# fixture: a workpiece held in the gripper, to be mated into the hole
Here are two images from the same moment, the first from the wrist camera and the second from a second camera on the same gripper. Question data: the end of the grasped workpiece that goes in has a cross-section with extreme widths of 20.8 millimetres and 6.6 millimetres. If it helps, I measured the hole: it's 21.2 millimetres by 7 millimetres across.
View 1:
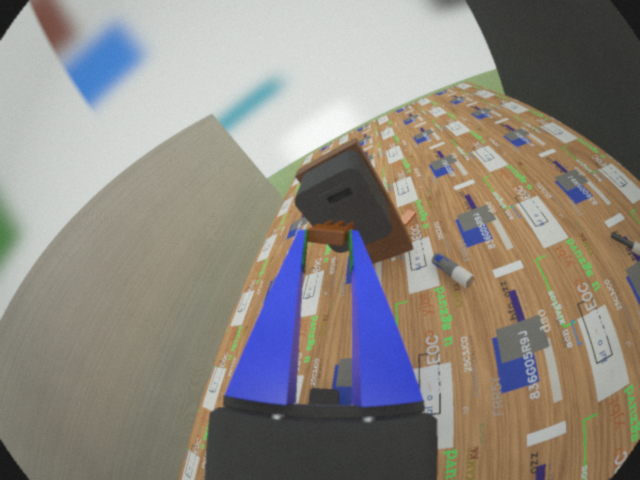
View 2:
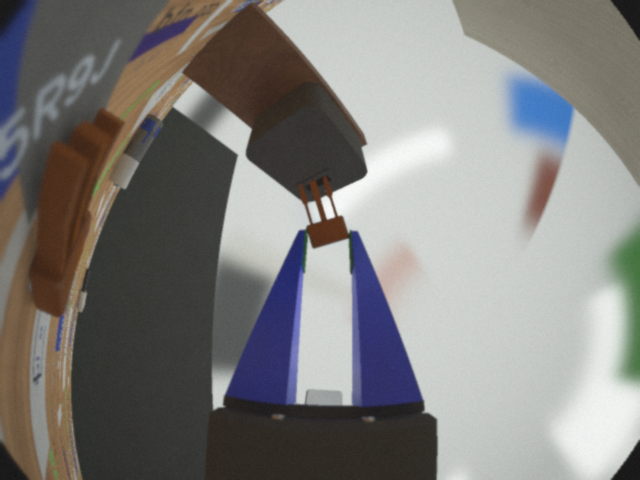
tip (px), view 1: (342, 225)
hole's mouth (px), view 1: (339, 196)
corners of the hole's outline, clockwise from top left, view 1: (326, 198), (349, 187), (353, 193), (330, 204)
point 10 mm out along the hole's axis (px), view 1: (339, 202)
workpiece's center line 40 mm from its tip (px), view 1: (326, 236)
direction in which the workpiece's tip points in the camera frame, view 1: [0.34, -0.23, 0.91]
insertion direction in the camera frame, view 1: [0.12, -0.67, 0.73]
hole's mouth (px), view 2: (317, 183)
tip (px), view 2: (312, 181)
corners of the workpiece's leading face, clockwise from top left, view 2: (298, 184), (326, 176), (326, 179), (299, 187)
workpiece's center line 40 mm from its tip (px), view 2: (330, 240)
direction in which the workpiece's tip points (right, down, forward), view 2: [-0.29, -0.96, 0.03]
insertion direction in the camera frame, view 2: [-0.05, -0.87, 0.49]
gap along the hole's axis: 15 mm
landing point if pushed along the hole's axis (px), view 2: (311, 166)
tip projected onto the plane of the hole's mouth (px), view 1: (343, 214)

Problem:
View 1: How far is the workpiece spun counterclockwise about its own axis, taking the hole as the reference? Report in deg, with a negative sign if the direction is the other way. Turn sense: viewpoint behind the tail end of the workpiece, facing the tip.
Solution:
-28

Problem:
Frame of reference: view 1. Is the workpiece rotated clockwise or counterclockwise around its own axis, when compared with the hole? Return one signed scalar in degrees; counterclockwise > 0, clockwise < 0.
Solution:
-28

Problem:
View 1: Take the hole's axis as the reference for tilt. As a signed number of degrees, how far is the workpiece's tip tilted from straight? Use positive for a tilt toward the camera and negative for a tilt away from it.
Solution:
-27°

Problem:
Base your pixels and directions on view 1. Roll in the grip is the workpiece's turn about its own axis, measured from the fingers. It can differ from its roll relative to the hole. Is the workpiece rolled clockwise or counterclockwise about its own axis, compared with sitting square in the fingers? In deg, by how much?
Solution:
clockwise, 1 degree

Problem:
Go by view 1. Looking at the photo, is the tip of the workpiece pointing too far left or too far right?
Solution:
It's pointing too far right.

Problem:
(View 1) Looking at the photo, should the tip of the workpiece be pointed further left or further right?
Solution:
It should be pointed further left.

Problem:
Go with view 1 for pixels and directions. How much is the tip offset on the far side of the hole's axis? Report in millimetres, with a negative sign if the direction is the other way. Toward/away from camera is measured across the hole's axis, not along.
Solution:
17

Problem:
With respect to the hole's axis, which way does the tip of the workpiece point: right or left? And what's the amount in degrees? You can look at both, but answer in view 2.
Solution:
left, 14 degrees
